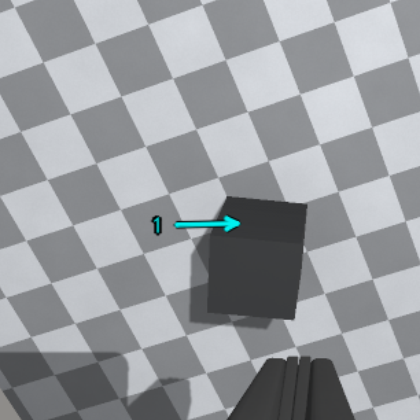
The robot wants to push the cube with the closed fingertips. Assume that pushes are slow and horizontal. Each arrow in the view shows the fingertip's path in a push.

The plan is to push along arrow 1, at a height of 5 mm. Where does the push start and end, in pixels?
From [176, 224] to [237, 223]

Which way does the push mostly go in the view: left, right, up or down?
right

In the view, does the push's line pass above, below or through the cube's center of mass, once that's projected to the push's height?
Above it

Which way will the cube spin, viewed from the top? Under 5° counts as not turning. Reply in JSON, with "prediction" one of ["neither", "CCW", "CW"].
{"prediction": "CW"}
